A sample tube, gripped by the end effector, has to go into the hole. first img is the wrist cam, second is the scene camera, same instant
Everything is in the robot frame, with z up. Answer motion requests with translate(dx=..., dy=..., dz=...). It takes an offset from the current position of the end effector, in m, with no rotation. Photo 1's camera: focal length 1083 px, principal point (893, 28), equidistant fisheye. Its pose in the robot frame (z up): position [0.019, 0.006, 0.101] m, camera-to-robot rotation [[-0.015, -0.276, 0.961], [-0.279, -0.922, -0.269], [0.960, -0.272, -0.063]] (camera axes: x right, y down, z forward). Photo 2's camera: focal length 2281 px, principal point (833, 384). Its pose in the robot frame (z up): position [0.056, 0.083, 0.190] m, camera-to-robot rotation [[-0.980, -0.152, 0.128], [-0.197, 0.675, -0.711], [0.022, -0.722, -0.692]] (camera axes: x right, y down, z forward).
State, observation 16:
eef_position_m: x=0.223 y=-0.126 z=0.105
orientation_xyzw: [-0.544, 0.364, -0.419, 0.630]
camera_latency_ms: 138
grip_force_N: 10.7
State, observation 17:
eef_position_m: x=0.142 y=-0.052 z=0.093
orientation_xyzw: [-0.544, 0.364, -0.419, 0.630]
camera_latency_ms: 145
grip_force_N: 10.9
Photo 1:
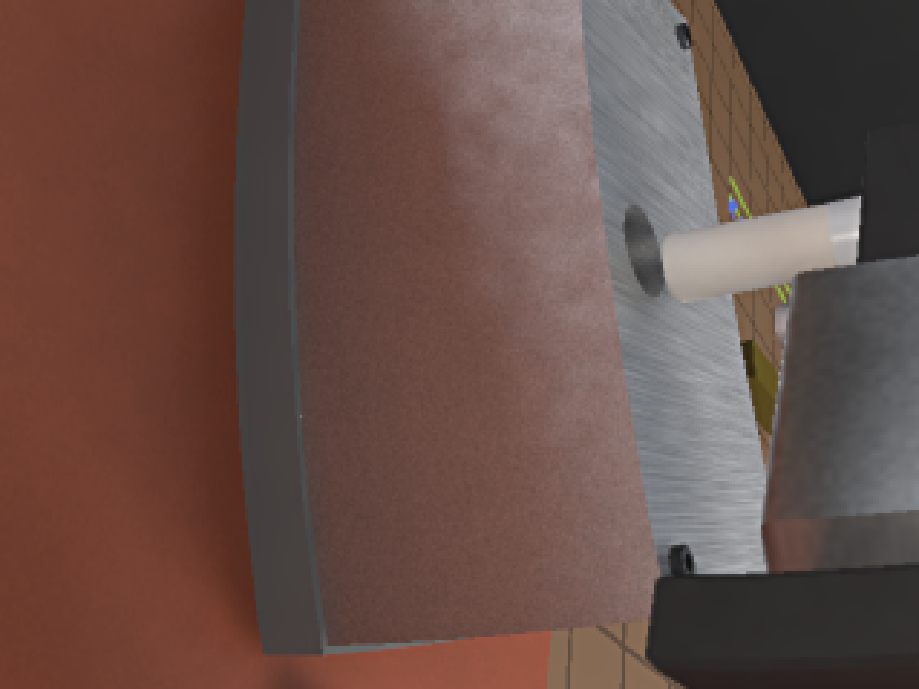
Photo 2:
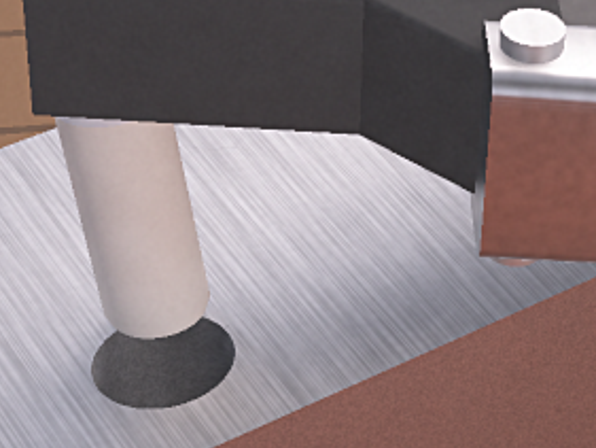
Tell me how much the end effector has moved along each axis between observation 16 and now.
x=-0.081 y=0.074 z=-0.012
